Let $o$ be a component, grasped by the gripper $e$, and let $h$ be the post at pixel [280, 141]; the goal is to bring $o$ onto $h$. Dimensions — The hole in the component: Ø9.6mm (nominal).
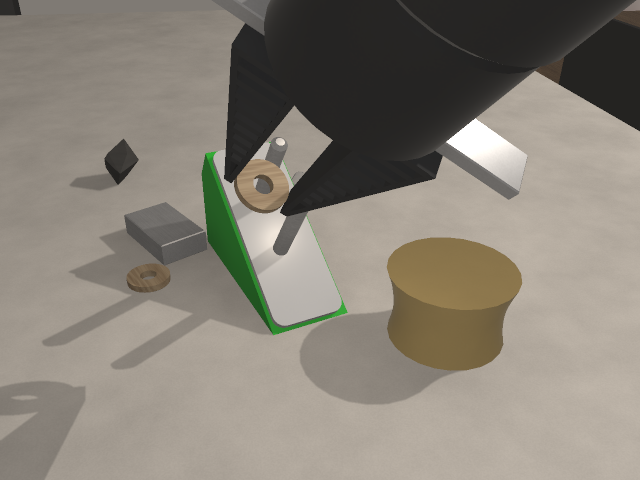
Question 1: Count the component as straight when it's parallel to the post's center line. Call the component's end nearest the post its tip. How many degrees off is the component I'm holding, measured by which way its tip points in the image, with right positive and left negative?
-11.2°
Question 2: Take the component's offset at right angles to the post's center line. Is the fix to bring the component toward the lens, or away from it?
Away from the lens, 36 mm.
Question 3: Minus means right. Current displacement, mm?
2 mm
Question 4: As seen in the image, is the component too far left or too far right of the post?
Too far left
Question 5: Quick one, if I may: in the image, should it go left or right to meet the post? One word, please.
right
